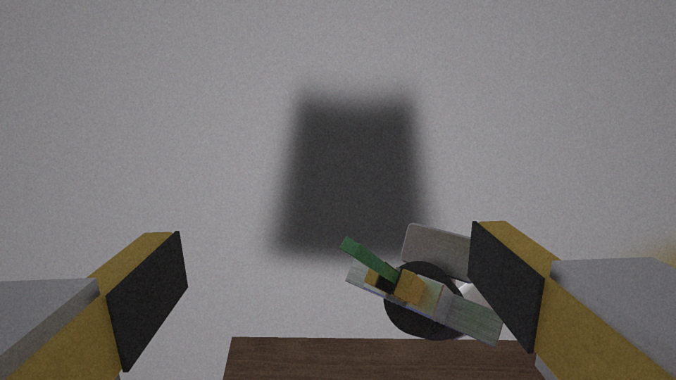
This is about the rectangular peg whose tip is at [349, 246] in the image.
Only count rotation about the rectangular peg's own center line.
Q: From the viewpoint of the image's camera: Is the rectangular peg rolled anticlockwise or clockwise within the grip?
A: Clockwise
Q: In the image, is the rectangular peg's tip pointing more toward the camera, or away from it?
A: Toward
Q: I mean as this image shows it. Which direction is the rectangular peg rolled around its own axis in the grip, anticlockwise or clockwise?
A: Clockwise
